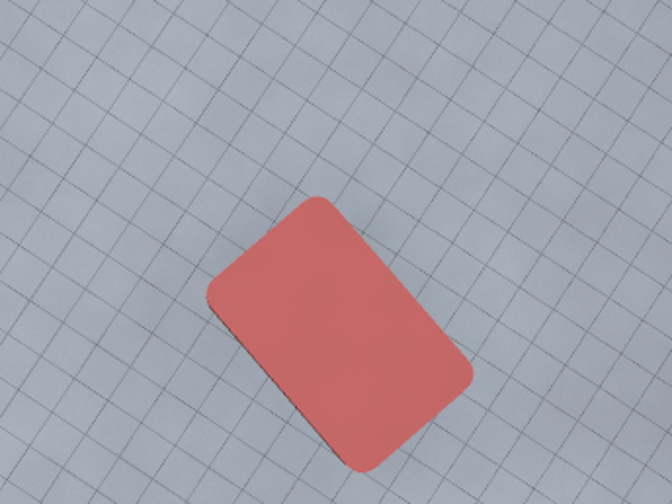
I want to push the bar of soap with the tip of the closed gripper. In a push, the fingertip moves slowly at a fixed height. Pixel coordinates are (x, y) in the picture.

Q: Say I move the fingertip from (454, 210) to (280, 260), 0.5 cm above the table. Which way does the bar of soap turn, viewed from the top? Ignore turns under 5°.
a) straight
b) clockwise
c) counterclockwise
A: c
